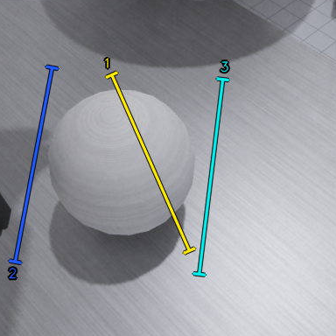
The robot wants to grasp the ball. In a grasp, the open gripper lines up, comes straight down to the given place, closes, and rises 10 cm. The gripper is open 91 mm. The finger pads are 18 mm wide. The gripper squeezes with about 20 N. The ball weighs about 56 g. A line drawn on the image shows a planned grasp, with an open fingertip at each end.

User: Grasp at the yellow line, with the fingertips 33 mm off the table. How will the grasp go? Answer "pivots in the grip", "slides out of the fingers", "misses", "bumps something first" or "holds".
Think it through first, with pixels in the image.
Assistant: Open fingertips: [111, 74] and [189, 250]
Way in: clear.
The fingers overlap it by 23 mm from their tips.
Width at the pads: 55 mm
Once gripped, the pads press on it about 10° from head-on.
Weight: about 56 g
Center of mass: [123, 163], 9 mm horizontally from the middle of where it's gripped
The pads can hold that.
Answer: holds
